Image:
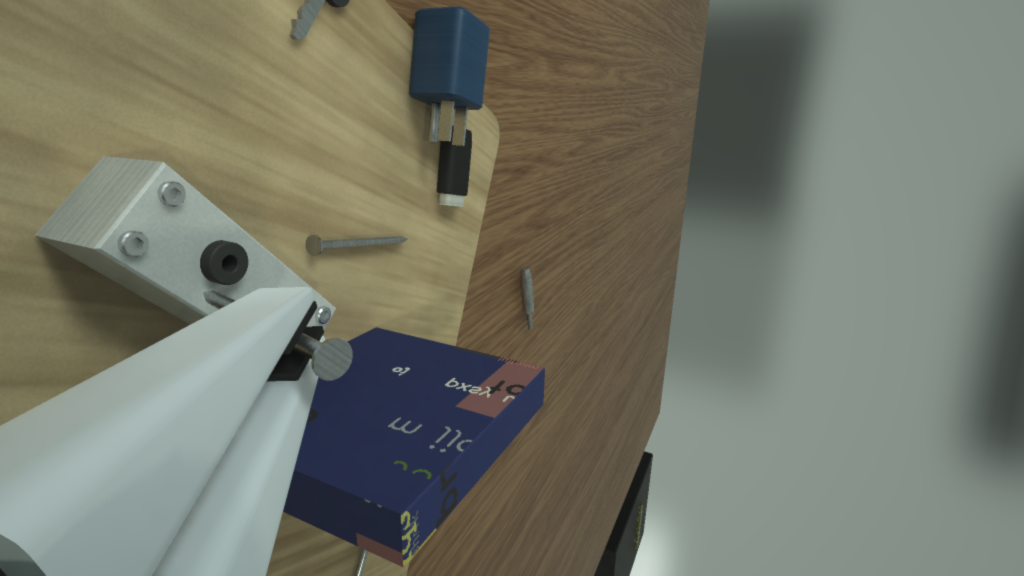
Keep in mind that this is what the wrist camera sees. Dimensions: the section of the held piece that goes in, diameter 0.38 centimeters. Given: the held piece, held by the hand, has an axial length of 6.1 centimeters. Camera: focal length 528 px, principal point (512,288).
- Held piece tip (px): (204,292)
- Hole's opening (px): (230,263)
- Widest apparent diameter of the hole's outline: 17 px
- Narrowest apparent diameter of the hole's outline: 15 px
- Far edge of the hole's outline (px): (237,265)
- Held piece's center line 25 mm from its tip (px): (247,315)
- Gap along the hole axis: 1.9 mm
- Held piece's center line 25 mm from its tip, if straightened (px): (271,309)
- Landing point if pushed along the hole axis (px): (199,291)
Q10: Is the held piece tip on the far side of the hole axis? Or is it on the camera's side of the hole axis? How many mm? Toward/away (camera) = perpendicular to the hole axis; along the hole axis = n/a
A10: 6.6 mm to the camera's side
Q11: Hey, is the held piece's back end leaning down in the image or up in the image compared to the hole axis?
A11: Down
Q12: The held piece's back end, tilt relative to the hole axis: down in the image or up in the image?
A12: Down
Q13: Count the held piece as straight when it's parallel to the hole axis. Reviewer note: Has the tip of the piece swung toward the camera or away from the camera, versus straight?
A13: The tip has swung 13° away from the camera.
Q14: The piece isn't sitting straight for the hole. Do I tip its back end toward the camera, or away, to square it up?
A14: Away
